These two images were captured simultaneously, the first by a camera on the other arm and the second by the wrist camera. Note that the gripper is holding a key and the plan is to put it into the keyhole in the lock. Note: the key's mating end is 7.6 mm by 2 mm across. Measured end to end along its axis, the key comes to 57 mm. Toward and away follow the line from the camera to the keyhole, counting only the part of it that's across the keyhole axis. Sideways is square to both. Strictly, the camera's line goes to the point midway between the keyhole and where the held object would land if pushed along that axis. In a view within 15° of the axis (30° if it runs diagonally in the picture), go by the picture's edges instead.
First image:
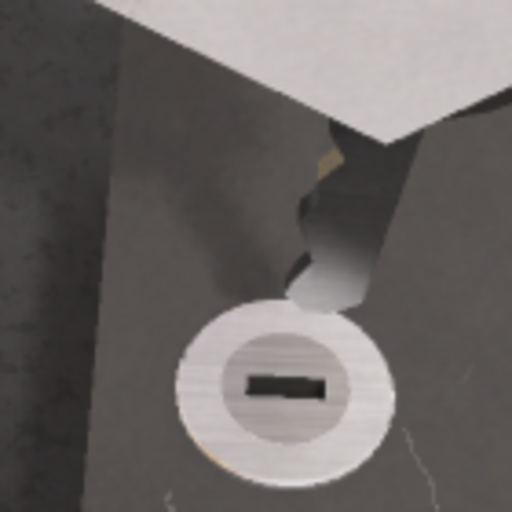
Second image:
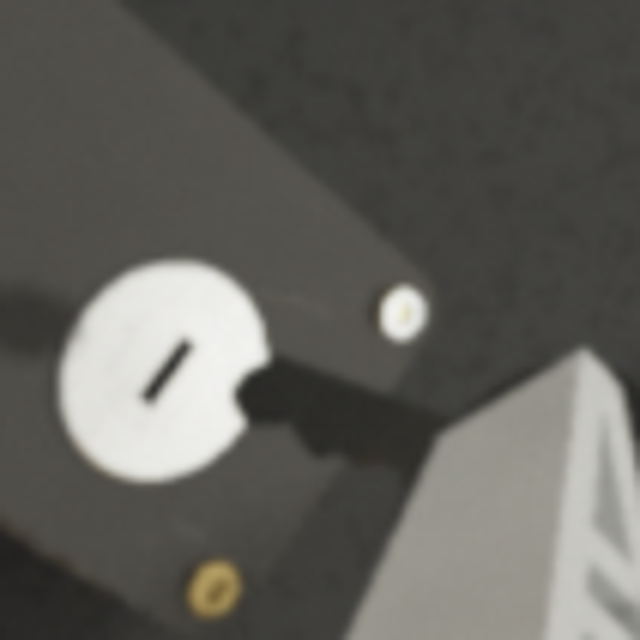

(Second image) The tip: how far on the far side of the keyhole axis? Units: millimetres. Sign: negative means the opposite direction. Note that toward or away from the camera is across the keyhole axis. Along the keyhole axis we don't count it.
0
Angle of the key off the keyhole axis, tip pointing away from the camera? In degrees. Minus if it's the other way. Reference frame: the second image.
-7
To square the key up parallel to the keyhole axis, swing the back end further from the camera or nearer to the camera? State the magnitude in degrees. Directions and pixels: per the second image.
7° nearer
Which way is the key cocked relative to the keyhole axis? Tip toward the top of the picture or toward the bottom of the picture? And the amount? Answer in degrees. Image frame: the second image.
2° up
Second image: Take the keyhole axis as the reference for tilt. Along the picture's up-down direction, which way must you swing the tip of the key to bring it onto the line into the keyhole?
Downward
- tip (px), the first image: (317, 303)
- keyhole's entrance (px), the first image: (285, 387)
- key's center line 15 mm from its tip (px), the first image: (341, 220)
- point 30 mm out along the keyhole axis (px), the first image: (324, 201)
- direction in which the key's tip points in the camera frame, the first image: [0.01, 0.31, 0.95]
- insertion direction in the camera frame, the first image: [0.01, 0.44, 0.90]
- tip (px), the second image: (242, 383)
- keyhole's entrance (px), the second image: (167, 370)
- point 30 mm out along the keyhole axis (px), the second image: (305, 419)
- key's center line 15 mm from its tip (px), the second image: (329, 418)
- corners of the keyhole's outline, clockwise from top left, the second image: (182, 331), (199, 345), (151, 410), (133, 397)
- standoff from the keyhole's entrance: 15 mm
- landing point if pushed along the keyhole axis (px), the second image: (175, 361)
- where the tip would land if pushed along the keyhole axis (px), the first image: (297, 388)
